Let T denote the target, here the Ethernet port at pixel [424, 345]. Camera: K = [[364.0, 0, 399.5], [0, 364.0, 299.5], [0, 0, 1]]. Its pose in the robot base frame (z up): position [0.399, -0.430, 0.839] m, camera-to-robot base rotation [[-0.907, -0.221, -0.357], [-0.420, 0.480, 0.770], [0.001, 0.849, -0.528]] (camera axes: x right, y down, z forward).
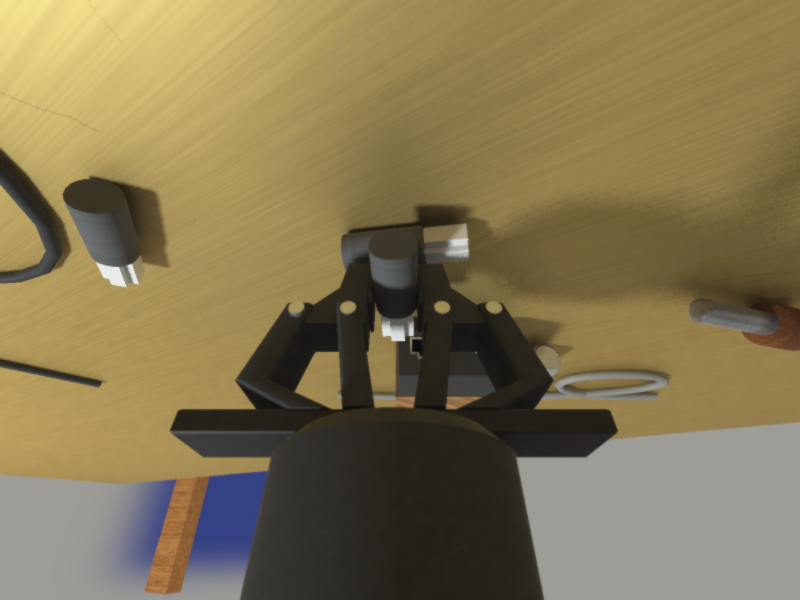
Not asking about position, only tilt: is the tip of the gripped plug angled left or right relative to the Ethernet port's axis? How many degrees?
right, 4°
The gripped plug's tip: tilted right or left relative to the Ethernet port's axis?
right
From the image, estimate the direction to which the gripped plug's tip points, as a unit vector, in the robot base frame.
[-0.45, 0.88, 0.14]
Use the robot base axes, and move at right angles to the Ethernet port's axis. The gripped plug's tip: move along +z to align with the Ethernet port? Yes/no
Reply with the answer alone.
no
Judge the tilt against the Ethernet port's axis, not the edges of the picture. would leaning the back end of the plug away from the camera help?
no
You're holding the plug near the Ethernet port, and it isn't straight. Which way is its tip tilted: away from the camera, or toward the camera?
toward
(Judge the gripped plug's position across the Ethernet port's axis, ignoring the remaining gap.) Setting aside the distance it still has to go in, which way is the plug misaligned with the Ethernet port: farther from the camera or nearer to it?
Nearer
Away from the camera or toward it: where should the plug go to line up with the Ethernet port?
Away from it
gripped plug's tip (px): [398, 329]
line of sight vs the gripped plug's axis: 35°
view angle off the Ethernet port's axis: 25°
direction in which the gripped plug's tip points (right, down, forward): [0.03, 0.64, 0.77]
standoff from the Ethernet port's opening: 34.0 mm
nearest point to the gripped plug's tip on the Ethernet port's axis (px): [430, 309]
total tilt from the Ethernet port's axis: 8°
